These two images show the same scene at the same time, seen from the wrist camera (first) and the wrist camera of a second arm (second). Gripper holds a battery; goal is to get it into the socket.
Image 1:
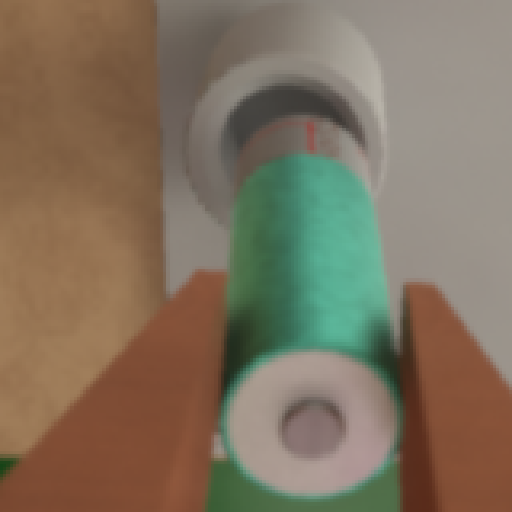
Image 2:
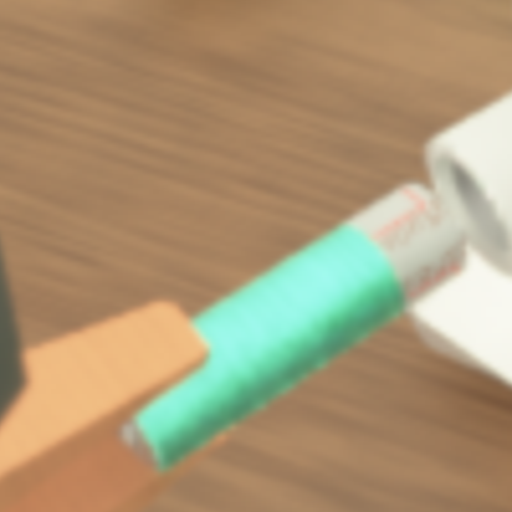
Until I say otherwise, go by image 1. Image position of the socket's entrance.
(285, 154)
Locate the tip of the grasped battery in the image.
(301, 178)
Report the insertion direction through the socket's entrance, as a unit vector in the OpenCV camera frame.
[0.00, -0.42, 0.91]
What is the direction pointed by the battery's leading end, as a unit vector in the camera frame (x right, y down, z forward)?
[-0.05, -0.48, 0.87]
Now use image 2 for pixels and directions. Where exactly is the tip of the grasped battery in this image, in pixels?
(438, 227)
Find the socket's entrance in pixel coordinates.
(472, 211)
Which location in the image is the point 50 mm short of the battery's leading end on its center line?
(127, 428)
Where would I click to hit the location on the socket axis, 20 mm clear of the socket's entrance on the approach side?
(353, 283)
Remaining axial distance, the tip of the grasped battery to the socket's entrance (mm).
6.2 mm
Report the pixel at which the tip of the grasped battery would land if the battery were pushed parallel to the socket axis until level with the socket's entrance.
(474, 205)
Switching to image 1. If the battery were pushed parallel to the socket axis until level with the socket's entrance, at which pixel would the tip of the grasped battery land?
(303, 161)
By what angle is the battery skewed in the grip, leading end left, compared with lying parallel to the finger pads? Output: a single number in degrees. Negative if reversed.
3
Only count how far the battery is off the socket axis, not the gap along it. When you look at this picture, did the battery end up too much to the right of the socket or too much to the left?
right
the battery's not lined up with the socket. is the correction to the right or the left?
to the left
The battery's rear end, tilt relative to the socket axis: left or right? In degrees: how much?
Right, 3°
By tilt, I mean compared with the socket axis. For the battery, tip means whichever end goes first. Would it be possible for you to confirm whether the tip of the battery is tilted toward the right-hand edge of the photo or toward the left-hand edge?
It is tilted toward the left-hand edge.
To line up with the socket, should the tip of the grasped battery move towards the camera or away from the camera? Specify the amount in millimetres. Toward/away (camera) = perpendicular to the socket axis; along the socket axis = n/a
Towards, 0.5 mm
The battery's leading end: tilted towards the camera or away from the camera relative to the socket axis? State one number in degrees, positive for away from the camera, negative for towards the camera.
-4
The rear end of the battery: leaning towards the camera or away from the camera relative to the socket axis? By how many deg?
Away, 4°
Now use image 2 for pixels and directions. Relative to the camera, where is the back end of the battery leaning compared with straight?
Toward the camera
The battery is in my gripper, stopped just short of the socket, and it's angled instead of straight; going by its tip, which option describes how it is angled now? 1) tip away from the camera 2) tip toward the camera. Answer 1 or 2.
1
